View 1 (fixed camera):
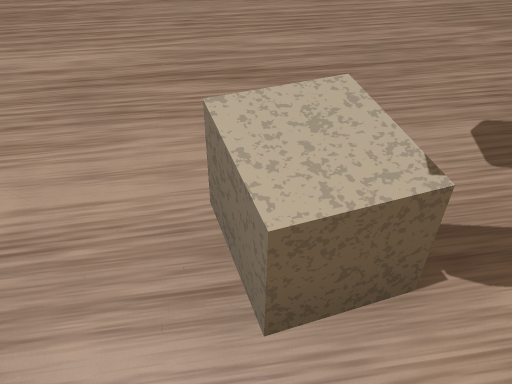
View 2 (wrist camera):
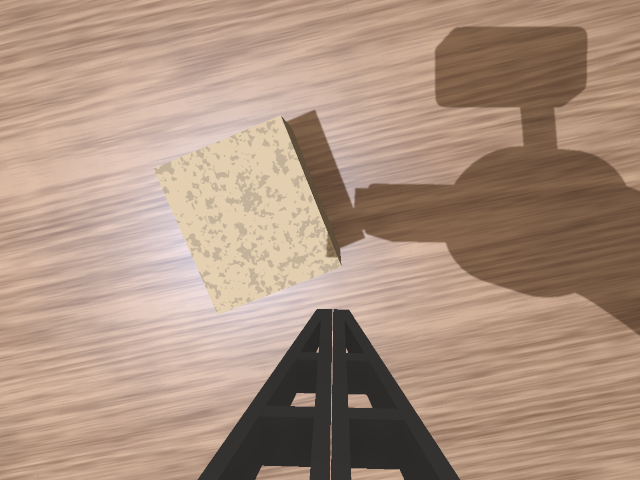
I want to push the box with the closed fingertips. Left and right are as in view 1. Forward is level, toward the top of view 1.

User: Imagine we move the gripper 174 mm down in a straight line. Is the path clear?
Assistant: No.
